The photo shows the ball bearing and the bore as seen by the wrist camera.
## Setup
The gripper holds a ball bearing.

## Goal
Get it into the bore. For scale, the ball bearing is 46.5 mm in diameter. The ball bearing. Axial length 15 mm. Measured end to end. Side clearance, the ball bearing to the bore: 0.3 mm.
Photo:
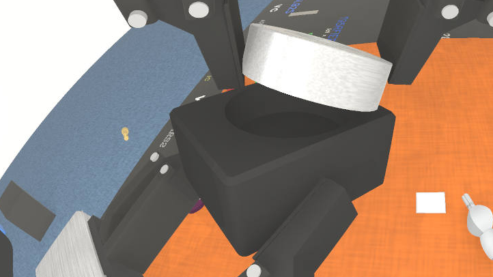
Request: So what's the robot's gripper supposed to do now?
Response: Tilt the ball bearing's back end 15.5 degrees left and 10.6 degrees toward the camera, pivoting on its leading end. Shift the ball bearing 0.0073 m left and 0.0062 m away from the camera. Then slide it straight in.

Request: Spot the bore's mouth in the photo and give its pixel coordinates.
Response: [289, 104]

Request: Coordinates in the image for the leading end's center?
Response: [310, 84]

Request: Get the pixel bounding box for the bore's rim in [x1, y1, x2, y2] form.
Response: [224, 80, 354, 138]

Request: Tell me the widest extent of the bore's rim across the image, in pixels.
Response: 130 px

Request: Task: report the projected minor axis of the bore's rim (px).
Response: 57 px

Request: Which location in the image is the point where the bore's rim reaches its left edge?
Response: [225, 105]

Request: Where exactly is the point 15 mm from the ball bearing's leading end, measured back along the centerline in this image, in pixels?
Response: [322, 40]

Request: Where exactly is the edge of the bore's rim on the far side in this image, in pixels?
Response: [290, 80]

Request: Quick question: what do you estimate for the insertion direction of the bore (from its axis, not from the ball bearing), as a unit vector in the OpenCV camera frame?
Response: [0.06, 0.77, 0.64]

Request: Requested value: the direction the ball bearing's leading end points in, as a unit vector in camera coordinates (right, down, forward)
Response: [-0.23, 0.84, 0.50]

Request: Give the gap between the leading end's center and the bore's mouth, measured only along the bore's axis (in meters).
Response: 0.0103 m

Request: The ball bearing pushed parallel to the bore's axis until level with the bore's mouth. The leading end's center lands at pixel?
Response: [310, 111]
